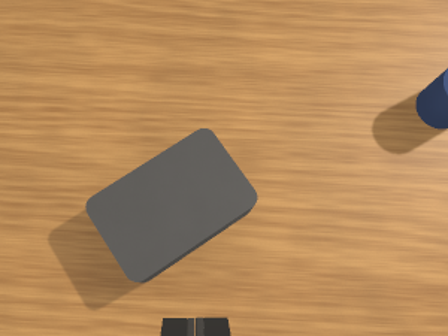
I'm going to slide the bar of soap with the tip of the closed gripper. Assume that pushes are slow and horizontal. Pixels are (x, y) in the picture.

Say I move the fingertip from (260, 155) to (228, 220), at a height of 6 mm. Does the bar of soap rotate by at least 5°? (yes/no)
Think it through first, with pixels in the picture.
In the picture, it goes mostly down.
The center of mass is at (173, 206).
The push's line passes right of the center of mass.
Pushing down, right of the center of mass, turns it clockwise.
Answer: yes
